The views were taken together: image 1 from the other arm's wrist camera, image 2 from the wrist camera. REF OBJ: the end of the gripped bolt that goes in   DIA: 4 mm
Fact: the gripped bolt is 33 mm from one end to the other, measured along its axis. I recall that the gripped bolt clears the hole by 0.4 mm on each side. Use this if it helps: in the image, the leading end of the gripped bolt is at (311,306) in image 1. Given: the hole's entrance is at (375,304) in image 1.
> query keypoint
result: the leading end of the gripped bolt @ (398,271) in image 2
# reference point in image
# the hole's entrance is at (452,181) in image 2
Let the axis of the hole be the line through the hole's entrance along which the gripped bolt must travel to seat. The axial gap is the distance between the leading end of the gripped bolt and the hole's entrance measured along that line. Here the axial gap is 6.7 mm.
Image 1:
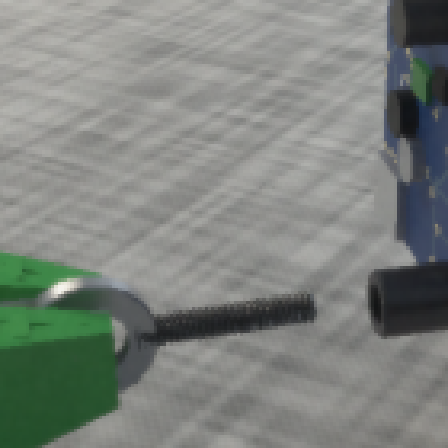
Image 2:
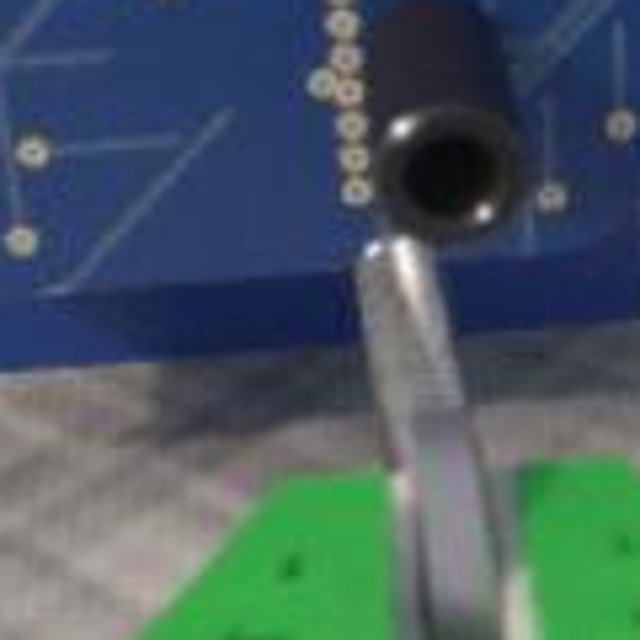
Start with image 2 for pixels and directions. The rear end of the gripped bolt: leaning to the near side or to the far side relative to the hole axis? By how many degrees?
far side, 1°

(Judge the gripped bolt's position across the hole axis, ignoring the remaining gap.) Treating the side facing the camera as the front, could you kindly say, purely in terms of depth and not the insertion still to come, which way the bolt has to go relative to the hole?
Toward the front

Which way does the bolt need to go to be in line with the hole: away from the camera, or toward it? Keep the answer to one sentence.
It needs to go toward the camera.

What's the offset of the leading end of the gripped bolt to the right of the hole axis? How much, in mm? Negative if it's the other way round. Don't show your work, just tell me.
-3.1

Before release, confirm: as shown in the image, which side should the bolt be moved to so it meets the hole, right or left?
Right

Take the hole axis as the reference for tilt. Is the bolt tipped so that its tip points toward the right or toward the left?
Its tip points toward the left.
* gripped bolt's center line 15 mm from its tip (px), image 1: (183,326)
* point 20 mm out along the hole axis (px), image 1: (202,326)
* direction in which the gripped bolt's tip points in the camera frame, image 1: [0.95, -0.15, 0.28]
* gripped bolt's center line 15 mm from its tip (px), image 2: (429,452)
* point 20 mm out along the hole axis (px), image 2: (487,399)
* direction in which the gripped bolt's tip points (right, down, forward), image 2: [-0.08, -0.43, 0.90]
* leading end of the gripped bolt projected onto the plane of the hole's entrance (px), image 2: (391,205)
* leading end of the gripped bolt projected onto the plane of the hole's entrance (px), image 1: (367,299)
